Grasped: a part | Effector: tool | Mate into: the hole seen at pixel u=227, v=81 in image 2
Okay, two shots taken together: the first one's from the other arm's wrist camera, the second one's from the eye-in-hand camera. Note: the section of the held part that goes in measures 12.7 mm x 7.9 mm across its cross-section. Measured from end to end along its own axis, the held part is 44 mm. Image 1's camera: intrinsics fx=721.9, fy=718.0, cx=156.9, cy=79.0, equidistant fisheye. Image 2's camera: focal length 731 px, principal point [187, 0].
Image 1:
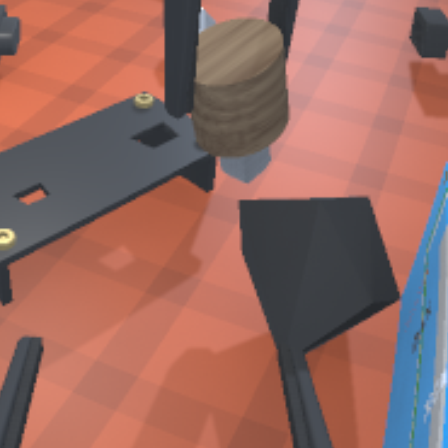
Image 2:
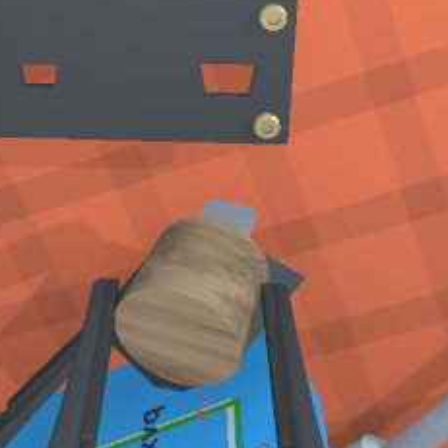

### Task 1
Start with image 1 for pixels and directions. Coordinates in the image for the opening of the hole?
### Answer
[156, 135]

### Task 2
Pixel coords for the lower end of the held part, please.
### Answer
[249, 171]

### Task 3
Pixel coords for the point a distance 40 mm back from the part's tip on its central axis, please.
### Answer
[233, 61]

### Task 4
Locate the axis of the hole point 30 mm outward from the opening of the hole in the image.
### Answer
[161, 46]

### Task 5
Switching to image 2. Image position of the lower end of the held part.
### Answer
[234, 213]

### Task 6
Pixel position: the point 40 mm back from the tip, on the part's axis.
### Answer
[182, 325]

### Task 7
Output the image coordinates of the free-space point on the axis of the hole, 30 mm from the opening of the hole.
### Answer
[232, 144]

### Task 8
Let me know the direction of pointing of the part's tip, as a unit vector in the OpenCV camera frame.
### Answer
[0.32, -0.29, 0.90]

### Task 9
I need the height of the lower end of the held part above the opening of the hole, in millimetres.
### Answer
4.1 mm

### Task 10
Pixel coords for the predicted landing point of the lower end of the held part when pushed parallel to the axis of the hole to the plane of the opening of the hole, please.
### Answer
[233, 203]

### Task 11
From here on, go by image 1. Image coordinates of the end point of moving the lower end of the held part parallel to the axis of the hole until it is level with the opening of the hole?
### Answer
[247, 183]

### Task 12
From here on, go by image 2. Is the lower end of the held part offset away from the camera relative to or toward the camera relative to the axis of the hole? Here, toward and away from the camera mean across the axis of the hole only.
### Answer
Away

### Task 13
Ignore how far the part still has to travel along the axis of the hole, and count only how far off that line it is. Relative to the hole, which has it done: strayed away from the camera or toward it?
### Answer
away

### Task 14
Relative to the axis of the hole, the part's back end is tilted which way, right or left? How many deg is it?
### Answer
Left, 17°

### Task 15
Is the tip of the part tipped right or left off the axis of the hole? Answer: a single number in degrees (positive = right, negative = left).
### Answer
+17

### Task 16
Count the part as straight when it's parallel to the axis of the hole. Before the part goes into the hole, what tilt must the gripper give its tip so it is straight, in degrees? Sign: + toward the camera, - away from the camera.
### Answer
+2°

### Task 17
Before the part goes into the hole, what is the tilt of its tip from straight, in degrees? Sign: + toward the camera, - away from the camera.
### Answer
-2°

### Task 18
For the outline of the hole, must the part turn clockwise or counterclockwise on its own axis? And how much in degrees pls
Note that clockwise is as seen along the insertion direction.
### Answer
Counterclockwise, 3°

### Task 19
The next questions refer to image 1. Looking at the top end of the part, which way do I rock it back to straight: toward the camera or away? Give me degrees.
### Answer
Away from the camera, 13°

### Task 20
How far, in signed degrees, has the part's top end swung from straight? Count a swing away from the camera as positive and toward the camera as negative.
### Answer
-13°
